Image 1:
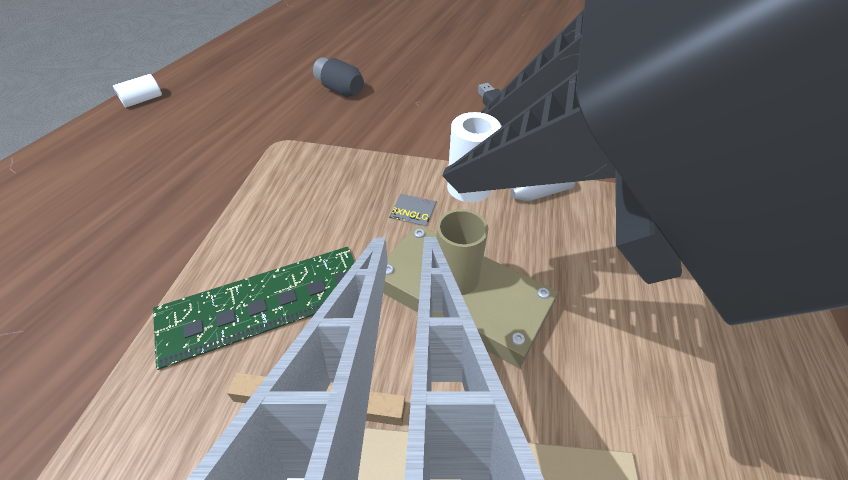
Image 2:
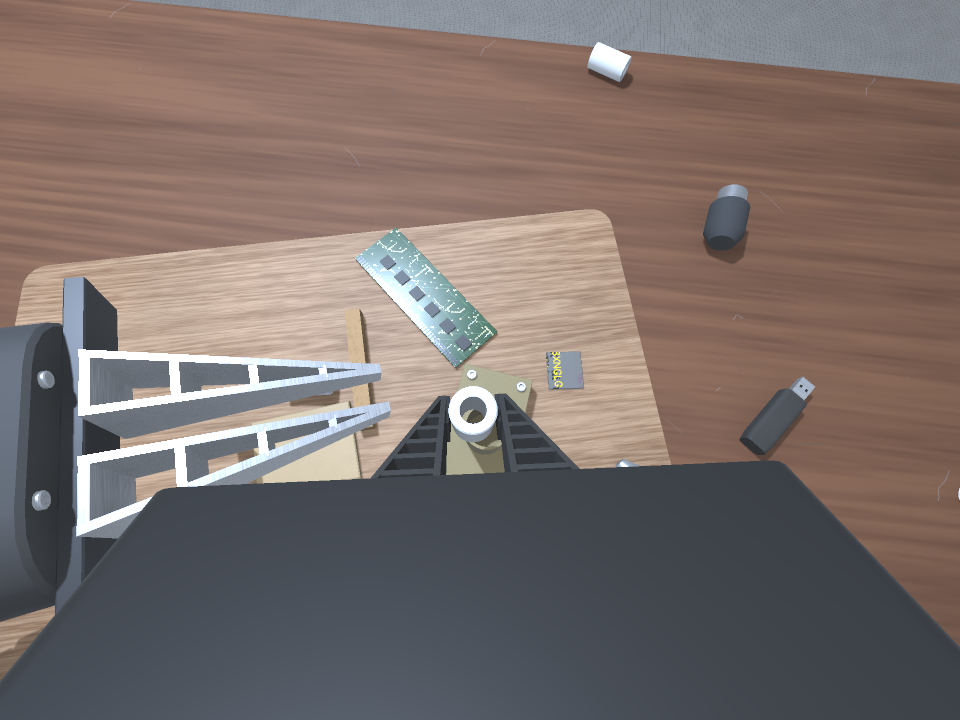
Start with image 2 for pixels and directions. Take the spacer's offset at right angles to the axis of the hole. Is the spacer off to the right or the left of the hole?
It's off to the left.
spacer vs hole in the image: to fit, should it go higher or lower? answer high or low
high
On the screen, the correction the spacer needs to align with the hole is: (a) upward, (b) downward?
(a) upward
